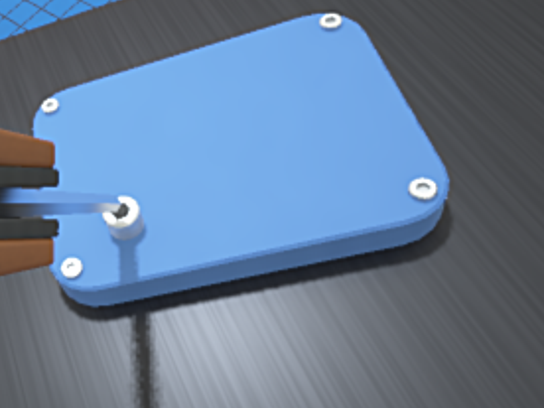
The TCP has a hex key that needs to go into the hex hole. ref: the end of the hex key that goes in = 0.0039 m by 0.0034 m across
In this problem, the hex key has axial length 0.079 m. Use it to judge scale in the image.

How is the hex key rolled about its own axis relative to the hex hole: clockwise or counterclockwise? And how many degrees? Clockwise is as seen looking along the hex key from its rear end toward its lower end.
Can't tell exactly from this view: probably between 36 degrees clockwise and 6 degrees clockwise. A closer look or another angle would help.
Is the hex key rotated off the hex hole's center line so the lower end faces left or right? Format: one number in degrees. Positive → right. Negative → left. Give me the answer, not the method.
+11
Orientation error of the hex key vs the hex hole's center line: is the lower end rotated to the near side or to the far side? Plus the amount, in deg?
Far side, 30 degrees
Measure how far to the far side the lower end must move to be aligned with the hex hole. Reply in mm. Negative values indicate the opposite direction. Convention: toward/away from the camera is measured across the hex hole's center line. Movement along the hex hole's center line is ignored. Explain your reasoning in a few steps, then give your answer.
Lower end at (112, 203), hex hole at (120, 210)
Gap along the axis ≈ 4.9 mm
Pushed straight in, it lands at (117, 216)
Its miss has a component of 4.0 px to the near side
Scale that way ≈ 4.1 px/mm
Offset = 4.0 / 4.1 = 1.0 mm
So: +1.0
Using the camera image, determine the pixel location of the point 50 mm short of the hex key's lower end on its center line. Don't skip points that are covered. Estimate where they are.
(27, 202)
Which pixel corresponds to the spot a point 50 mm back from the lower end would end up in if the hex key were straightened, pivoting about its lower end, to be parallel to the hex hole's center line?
(30, 15)
